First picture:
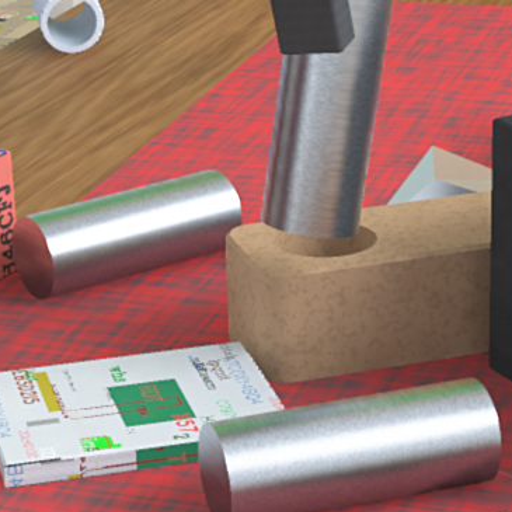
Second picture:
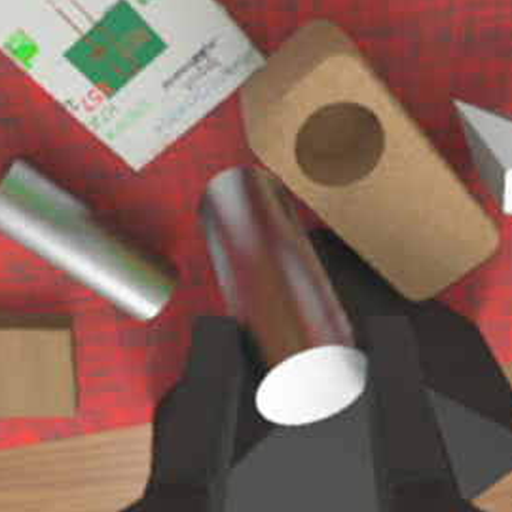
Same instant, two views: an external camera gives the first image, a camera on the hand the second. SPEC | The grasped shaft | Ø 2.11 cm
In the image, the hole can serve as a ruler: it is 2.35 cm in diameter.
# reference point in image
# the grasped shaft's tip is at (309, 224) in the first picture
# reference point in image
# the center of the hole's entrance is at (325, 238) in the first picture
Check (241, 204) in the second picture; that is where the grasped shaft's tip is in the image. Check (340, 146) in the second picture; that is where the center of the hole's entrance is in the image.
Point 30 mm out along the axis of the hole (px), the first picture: (323, 112)
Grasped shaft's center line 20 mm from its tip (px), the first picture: (322, 133)
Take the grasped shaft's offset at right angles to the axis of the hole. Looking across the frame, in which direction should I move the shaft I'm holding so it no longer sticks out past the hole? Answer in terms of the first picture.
To the right.
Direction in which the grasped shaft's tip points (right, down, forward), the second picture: [-0.30, -0.66, 0.68]
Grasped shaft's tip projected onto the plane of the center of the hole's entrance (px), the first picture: (310, 282)
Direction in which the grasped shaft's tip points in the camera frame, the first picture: [-0.12, 0.95, 0.30]
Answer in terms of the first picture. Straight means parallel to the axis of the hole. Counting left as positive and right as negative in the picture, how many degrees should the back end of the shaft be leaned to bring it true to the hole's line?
9.1°
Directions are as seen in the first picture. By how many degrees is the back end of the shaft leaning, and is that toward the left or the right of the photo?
9.1°, toward the right.
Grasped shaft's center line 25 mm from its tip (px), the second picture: (269, 273)
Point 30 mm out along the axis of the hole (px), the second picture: (367, 207)
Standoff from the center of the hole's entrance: 13.4 mm
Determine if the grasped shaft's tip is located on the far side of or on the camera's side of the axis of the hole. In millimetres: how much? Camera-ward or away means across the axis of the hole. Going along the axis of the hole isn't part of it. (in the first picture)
27.0 mm to the camera's side
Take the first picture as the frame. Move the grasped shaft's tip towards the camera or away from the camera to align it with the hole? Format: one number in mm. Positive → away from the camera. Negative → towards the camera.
27.0
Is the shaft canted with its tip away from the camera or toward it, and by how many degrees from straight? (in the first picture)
Tip toward the camera, 5.9°
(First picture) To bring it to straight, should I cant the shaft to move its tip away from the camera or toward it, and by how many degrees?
Tip away from the camera, 5.9°
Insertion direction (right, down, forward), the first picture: [0.04, 0.92, 0.39]
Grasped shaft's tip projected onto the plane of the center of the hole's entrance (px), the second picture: (237, 177)
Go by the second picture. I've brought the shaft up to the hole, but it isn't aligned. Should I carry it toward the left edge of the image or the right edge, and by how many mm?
The right edge, 27.2 mm
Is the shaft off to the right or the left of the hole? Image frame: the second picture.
It's off to the left.
